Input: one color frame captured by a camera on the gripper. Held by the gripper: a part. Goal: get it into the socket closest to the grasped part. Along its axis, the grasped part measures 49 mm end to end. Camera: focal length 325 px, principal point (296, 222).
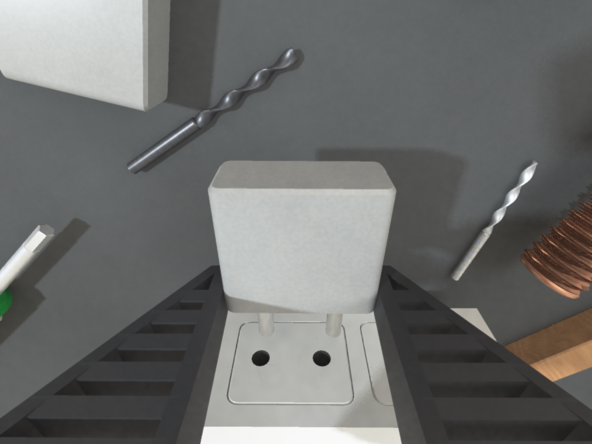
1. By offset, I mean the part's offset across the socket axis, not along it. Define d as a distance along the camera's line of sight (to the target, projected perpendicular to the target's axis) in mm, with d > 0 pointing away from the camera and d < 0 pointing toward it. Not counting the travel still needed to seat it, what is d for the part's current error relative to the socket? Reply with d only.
-1.3
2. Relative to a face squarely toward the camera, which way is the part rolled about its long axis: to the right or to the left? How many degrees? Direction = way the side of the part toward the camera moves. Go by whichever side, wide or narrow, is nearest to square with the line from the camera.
Right, 1°
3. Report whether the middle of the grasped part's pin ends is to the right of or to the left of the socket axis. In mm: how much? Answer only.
Right, 2.7 mm
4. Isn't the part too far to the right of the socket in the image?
Yes
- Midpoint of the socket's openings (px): (291, 358)
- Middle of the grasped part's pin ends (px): (299, 332)
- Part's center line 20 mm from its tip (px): (300, 279)
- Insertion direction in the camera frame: [0.01, 0.84, 0.54]
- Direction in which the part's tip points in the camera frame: [0.00, 0.84, 0.53]
